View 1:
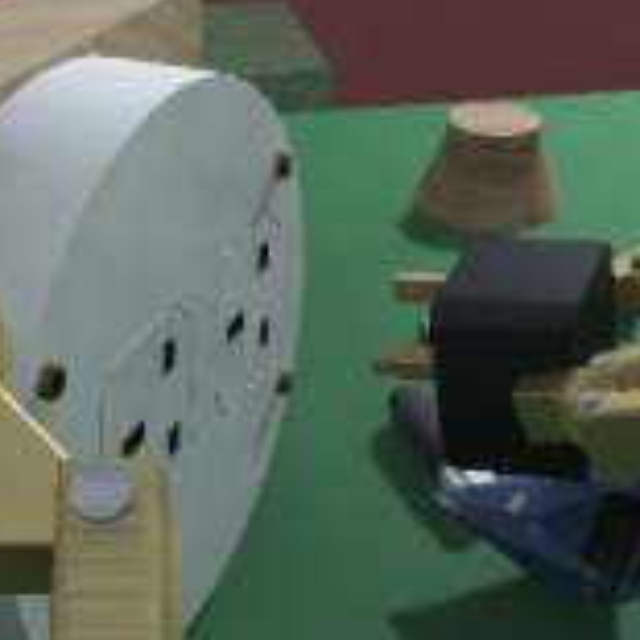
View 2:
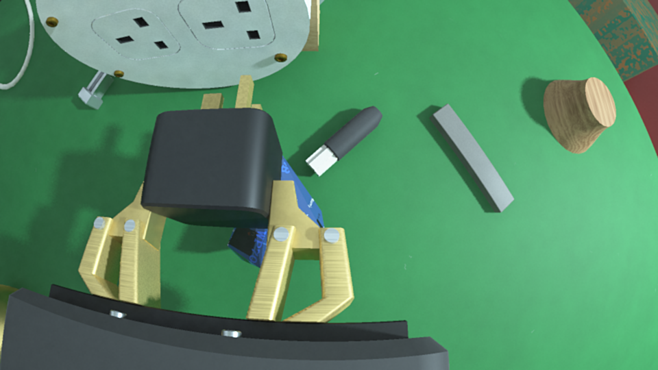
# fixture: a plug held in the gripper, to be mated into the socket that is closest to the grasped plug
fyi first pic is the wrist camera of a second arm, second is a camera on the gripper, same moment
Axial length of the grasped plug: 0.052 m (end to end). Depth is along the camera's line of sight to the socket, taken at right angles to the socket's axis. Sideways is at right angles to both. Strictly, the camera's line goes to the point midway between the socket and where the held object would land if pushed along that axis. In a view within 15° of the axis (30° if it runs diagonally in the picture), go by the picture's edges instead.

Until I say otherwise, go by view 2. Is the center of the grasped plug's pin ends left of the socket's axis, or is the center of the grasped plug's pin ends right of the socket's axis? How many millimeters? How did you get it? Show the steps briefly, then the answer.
Tip at [230, 94], socket at [228, 23]
Gap along the axis ≈ 34.7 mm
Pushed straight in, it lands at [240, 27]
Its miss has a component of 12.5 px right
Scale that way ≈ 2.16 px/mm
Offset = 12.5 / 2.16 = 5.8 mm
So: right, 5.8 mm
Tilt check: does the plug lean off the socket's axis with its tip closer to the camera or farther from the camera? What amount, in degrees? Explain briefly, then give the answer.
If it were straight, the plug would be seen about 68° from end-on
It's seen about 59° from end-on
Its back end leans 68 - 59 = 9° closer to the camera, so its tip points farther from the camera
So: farther, 9°
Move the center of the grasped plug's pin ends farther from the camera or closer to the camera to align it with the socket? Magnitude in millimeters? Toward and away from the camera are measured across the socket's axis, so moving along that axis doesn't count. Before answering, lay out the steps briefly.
View 2: tip at [230, 94], socket at [228, 23]
View 1: tip at [386, 344], socket at [248, 313]
Let g be the gap along the axis, d the offset away from view 2's camera, and s the offset to the right in view 2
s ≈ 5.8 mm
In view 2 it looks 29.2 mm out along the axis: 0.82 g + 0.58 d - 0.01 s = 29.2
In view 1 it looks 0.4 mm across the axis (down is positive): 0.98 d - 0.21 s = 0.4
Solving: g = 34.5 mm, d = 1.7 mm
So: closer, 1.7 mm
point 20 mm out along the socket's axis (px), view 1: [323, 329]
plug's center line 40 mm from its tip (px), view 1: [548, 356]
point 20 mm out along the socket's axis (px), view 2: [221, 60]
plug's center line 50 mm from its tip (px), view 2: [215, 214]
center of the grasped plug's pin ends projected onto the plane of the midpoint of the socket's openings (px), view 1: [256, 316]
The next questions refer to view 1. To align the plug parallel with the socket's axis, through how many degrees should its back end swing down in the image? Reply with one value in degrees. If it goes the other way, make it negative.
7
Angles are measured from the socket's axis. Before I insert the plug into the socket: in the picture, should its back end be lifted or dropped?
Dropped
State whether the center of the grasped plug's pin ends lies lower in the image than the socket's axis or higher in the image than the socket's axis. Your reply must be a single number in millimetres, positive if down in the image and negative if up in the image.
0.4
